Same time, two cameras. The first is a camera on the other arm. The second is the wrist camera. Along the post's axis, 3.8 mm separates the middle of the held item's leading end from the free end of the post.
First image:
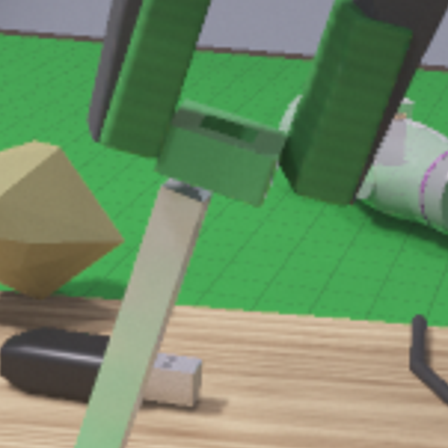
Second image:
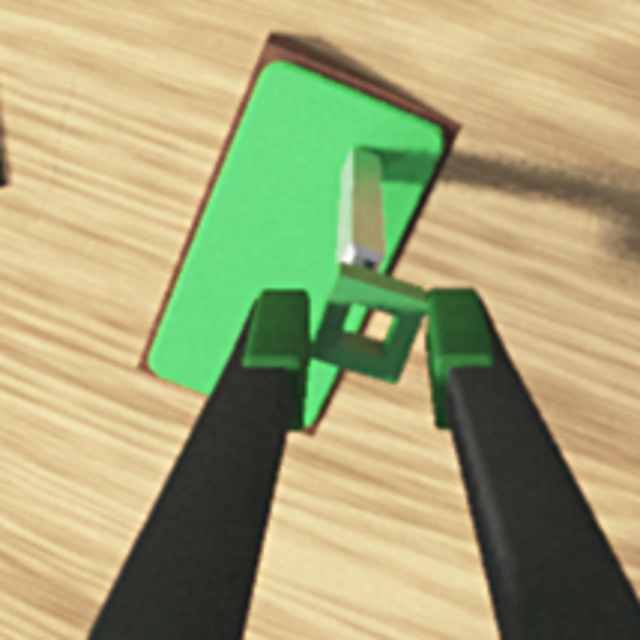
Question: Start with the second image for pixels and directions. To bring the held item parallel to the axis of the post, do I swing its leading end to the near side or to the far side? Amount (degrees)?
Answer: Near side, 1°
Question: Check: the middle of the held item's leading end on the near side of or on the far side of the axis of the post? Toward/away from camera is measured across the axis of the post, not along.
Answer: Far side
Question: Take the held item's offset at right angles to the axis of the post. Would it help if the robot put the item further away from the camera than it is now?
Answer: No
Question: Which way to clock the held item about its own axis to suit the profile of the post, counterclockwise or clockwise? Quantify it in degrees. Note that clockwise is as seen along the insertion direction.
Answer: Clockwise, 5°
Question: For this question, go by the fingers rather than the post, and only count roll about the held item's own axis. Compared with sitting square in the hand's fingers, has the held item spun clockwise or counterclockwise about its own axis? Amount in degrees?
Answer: Clockwise, 19°
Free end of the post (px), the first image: (190, 181)
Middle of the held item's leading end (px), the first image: (214, 175)
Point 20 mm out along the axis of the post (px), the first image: (235, 47)
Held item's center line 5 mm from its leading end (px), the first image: (225, 141)
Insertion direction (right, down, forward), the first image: [-0.28, 0.91, 0.31]
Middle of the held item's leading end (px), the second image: (368, 314)
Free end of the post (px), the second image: (360, 268)
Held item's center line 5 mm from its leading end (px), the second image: (368, 326)
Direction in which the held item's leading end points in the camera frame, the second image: [0.03, -0.38, 0.93]
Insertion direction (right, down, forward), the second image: [0.01, -0.39, 0.92]
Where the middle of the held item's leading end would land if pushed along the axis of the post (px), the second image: (368, 304)
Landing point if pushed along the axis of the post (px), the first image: (206, 201)
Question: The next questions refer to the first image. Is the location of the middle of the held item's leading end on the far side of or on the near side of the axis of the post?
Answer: Near side
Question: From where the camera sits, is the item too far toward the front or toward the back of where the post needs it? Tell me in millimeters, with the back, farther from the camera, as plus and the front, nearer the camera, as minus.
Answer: -6 mm
